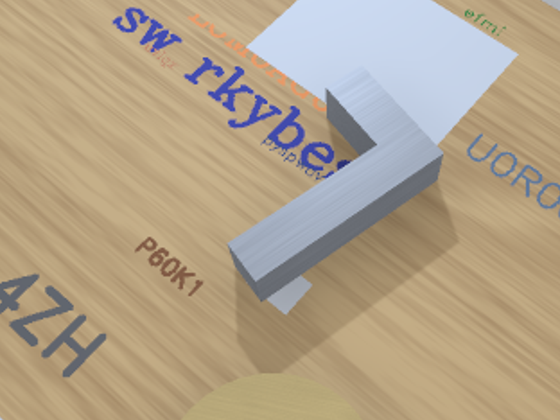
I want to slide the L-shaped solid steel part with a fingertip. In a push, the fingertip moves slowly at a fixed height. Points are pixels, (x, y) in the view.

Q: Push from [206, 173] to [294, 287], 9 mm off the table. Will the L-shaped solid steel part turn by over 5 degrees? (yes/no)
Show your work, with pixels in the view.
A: In the view, it goes mostly down.
The center of mass is at [347, 183]. Projected to the push's height, it's at [347, 188].
The push's line passes left of the center of mass.
Pushing down, left of the center of mass, turns it counterclockwise.
Answer: yes
